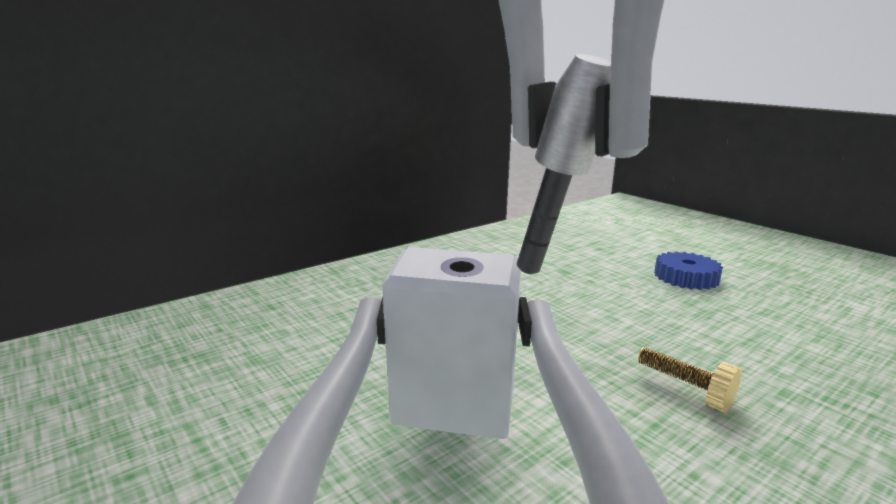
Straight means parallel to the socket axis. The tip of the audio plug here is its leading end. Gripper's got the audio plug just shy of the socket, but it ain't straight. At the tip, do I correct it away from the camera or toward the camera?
Toward

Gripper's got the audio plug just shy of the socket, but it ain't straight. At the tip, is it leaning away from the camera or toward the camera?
Away

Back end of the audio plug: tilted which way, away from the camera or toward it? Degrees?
Toward the camera, 6.0°

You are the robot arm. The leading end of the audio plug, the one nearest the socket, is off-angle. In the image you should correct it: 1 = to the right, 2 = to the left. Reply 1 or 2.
1

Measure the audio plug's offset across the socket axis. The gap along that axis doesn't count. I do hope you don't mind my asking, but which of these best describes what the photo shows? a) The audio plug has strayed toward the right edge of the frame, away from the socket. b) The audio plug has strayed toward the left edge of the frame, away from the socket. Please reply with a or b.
a

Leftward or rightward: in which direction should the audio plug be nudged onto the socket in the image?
Leftward

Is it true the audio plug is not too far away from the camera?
Yes
